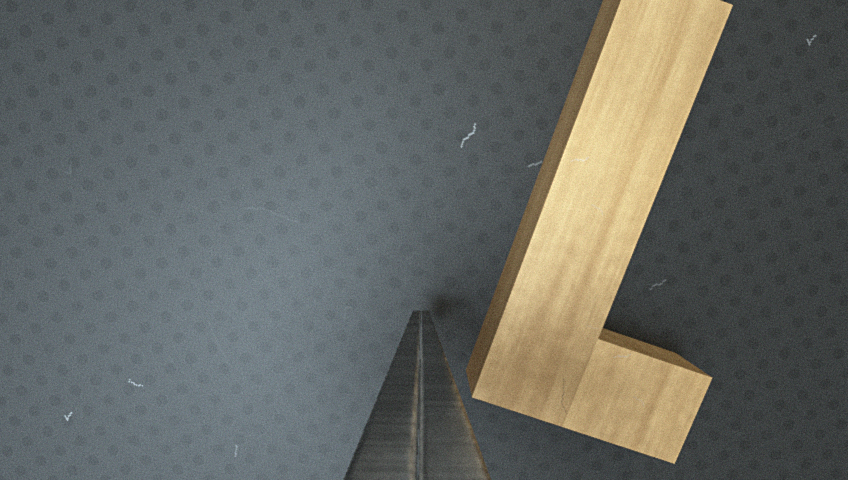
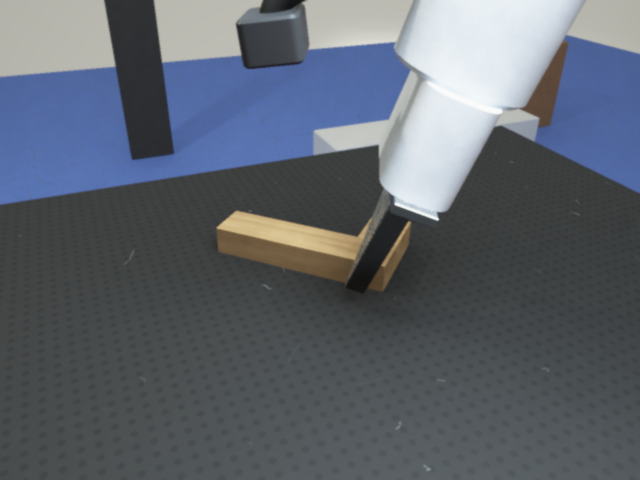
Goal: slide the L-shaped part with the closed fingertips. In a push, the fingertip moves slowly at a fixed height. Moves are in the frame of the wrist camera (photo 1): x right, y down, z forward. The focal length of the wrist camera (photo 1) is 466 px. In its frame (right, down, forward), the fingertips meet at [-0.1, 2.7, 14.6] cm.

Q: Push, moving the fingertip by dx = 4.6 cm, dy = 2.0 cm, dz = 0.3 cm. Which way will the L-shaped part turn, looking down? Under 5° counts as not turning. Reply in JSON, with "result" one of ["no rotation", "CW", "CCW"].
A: {"result": "CCW"}

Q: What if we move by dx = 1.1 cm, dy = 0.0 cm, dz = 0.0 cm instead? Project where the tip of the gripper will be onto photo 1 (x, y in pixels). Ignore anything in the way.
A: [456, 325]

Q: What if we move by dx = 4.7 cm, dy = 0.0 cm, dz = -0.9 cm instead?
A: [580, 331]

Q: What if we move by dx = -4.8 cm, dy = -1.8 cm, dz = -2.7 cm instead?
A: [229, 273]

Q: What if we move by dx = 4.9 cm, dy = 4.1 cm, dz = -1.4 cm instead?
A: [593, 478]
